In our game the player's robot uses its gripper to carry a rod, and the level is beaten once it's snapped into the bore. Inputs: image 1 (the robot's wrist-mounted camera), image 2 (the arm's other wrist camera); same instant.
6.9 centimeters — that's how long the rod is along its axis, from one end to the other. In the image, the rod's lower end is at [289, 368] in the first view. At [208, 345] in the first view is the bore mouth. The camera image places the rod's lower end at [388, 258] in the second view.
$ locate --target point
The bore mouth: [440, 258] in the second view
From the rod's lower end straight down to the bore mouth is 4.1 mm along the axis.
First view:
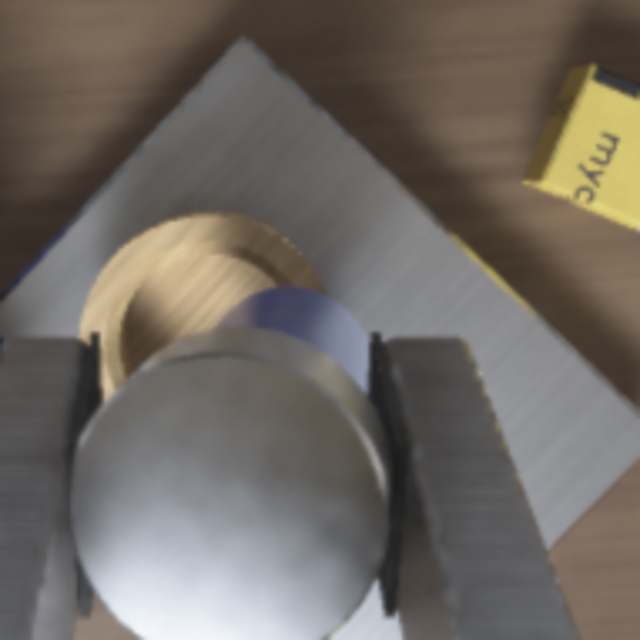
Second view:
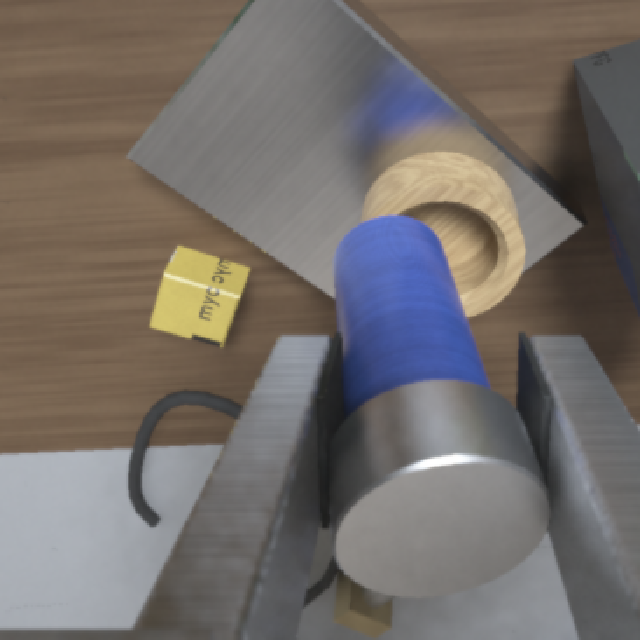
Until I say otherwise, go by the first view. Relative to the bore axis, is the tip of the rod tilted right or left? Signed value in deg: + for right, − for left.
+9

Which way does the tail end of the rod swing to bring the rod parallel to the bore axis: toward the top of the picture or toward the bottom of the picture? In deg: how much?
2° up

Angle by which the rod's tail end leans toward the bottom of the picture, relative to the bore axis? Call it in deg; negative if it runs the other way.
+2

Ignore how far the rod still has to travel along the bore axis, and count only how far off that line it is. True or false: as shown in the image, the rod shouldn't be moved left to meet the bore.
False

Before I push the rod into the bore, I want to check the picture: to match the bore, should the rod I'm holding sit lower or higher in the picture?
higher
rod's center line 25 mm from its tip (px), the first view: [272, 407]
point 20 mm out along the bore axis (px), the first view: [207, 368]
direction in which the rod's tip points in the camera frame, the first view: [0.15, -0.11, 0.98]
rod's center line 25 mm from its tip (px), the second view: [403, 330]
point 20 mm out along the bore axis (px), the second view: [443, 314]
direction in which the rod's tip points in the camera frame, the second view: [-0.15, -0.52, 0.84]
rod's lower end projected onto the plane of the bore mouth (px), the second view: [389, 248]
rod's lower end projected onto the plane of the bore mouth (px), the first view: [288, 363]
